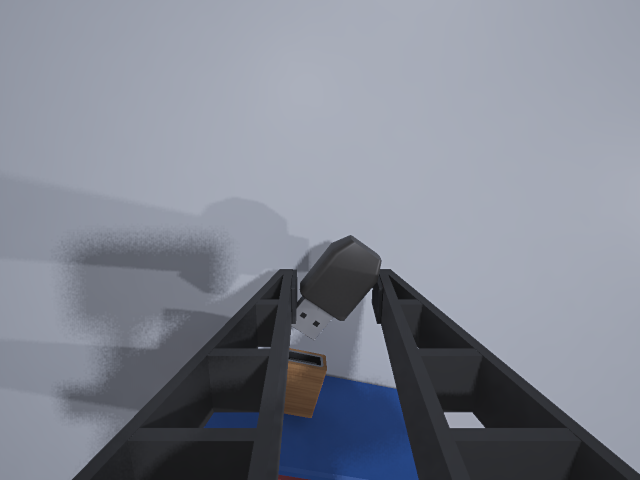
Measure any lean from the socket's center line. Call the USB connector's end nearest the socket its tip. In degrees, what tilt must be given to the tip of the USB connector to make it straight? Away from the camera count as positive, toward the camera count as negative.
+5°
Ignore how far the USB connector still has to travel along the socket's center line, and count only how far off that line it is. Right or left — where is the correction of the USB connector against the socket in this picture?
Right
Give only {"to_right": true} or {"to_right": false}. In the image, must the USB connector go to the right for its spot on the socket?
{"to_right": true}
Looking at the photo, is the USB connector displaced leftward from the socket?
Yes
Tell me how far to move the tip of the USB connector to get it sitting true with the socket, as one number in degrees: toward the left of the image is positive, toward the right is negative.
-21°
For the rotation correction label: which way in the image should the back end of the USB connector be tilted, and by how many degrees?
Left, 21°
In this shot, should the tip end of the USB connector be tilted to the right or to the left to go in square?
It should be tilted to the right.
